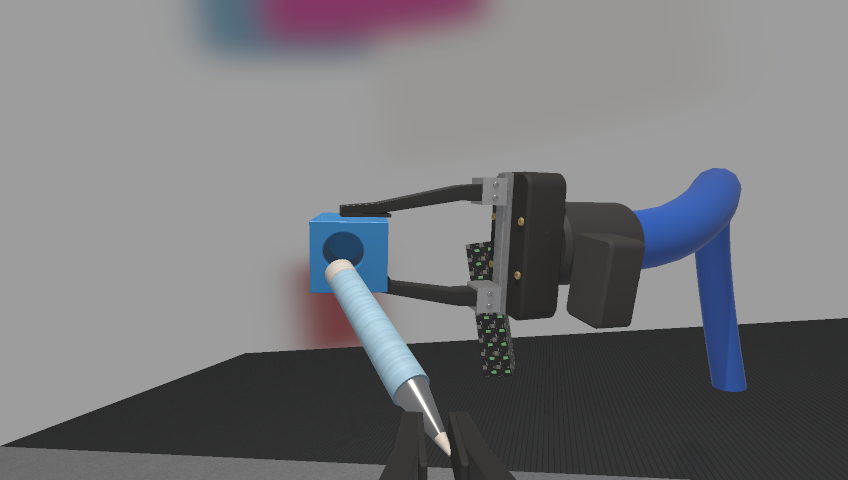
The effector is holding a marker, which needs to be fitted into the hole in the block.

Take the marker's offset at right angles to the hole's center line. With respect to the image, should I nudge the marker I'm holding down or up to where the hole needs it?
up

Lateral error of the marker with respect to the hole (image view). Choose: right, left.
Left

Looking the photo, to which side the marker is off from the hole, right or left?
Left

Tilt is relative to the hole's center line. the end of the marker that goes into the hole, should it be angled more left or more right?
right

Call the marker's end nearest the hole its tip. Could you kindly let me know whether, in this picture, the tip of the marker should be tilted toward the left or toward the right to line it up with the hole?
The tip should be tilted toward the right.

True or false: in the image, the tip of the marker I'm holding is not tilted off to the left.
False

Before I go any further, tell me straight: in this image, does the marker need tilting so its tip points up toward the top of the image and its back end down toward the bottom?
No

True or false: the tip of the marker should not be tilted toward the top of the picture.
True
